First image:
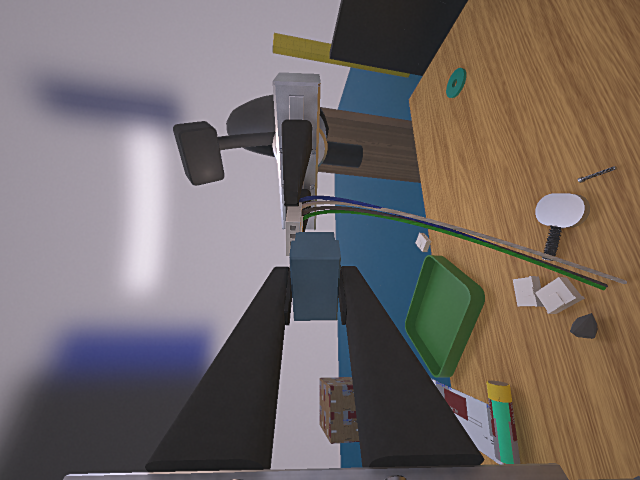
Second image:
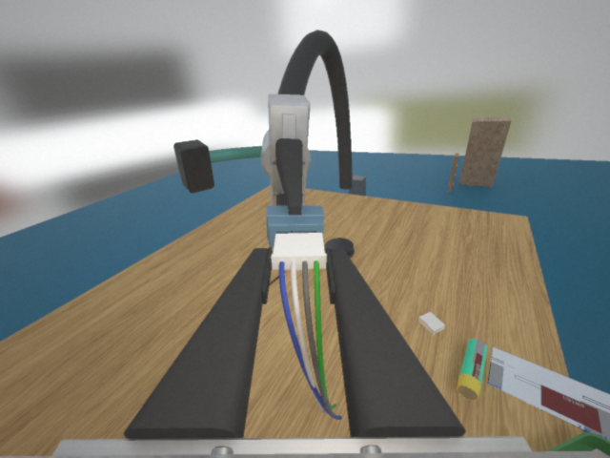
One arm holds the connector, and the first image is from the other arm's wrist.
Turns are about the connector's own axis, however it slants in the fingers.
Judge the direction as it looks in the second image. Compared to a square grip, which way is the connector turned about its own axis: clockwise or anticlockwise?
Anticlockwise
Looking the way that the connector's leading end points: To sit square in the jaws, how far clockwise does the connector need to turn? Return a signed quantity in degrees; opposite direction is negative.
+2
